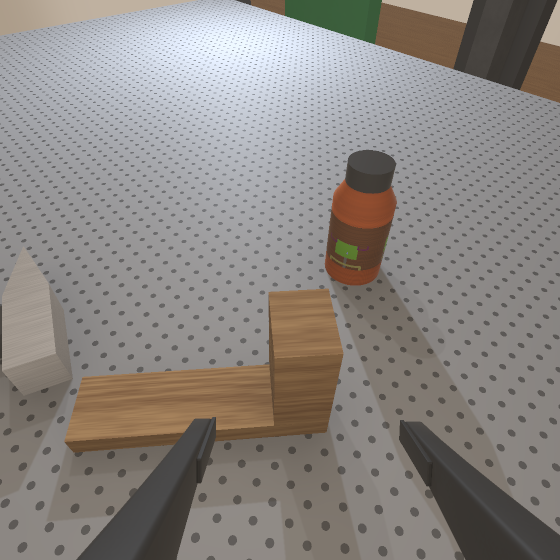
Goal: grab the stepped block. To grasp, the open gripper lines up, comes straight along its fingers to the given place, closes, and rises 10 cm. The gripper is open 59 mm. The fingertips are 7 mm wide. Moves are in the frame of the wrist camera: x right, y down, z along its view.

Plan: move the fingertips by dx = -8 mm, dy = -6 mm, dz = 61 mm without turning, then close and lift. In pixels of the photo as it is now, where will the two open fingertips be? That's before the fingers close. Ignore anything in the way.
(218, 366) and (344, 368)

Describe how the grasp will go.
It's held firmly, and lifts cleanly.

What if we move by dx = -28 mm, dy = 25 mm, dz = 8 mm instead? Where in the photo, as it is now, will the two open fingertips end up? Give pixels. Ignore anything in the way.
(137, 491) and (310, 493)

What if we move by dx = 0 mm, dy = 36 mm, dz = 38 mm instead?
(230, 480) and (372, 482)
